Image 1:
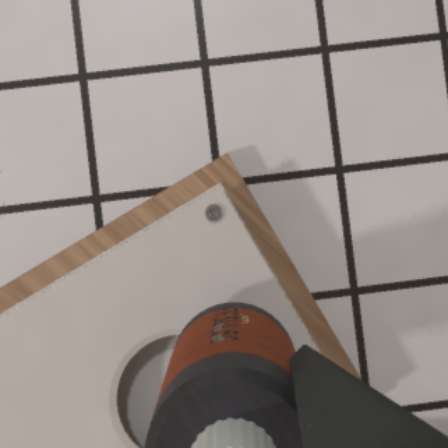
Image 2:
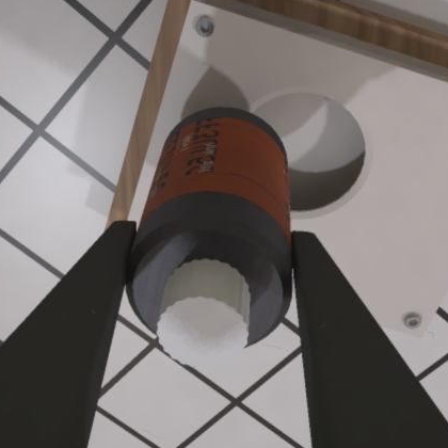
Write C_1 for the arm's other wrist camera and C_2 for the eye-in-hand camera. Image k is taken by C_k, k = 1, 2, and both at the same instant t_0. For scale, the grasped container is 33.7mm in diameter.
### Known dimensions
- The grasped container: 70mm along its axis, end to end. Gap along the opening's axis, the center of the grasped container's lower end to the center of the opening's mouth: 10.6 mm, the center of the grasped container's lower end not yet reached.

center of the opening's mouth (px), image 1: x=179, y=399
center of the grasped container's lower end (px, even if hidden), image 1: x=234, y=363
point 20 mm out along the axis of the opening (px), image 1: x=175, y=431
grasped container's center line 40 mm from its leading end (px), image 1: x=233, y=424
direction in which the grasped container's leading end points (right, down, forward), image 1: [-0.01, 0.06, 1.00]
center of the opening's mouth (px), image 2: x=299, y=155
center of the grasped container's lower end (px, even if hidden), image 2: x=224, y=162
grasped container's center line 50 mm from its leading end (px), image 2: x=210, y=270
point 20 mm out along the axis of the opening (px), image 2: x=302, y=187
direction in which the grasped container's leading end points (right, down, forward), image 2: [0.07, -0.48, 0.87]
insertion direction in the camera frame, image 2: [0.06, -0.45, 0.89]
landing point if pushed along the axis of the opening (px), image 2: x=226, y=147
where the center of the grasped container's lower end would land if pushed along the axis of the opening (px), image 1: x=233, y=350
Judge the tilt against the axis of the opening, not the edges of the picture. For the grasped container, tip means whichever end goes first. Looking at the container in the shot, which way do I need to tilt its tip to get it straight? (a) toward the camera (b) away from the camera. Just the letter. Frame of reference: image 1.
a
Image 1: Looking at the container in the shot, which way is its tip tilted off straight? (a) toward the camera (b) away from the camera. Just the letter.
b
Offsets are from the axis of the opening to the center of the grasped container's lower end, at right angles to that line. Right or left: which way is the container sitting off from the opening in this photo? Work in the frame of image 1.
right
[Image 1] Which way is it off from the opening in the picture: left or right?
Right
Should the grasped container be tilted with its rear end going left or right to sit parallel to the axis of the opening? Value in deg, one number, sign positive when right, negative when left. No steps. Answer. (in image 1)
+1
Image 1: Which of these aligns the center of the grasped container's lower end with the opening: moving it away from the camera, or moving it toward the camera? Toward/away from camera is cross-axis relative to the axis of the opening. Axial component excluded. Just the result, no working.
away
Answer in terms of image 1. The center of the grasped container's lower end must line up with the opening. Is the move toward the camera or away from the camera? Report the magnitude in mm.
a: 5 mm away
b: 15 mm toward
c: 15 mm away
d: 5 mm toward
c
